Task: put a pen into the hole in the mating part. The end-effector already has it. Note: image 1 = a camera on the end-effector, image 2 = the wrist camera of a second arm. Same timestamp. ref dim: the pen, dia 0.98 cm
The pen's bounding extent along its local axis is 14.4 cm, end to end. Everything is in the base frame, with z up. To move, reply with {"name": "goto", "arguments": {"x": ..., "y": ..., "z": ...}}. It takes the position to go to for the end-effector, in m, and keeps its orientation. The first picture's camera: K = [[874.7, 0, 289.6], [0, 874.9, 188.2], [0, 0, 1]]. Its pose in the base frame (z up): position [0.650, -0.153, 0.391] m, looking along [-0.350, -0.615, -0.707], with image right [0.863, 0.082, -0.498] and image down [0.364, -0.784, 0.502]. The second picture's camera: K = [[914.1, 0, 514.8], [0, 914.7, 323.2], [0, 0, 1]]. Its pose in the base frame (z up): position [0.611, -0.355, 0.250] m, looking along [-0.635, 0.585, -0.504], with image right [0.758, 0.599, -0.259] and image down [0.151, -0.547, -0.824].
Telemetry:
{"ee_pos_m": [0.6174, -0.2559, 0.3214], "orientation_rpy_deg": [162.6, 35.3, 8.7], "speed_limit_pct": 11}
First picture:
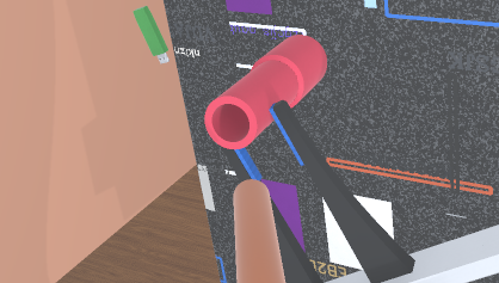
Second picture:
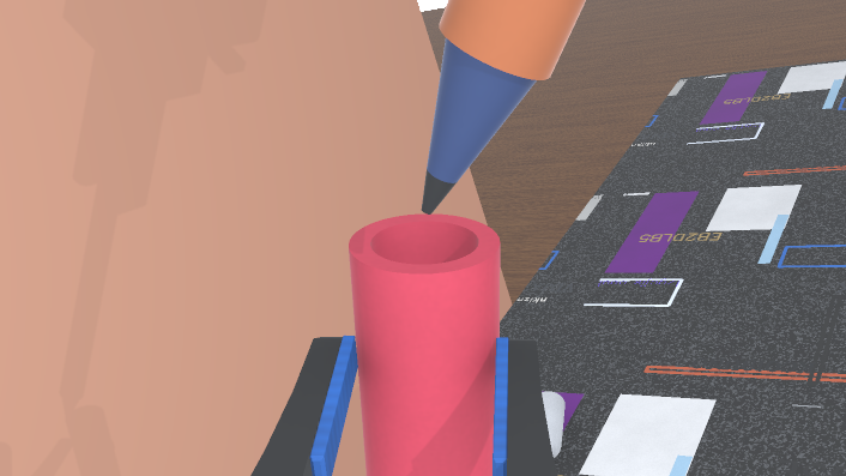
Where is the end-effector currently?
[0.6174, -0.2559, 0.3214]
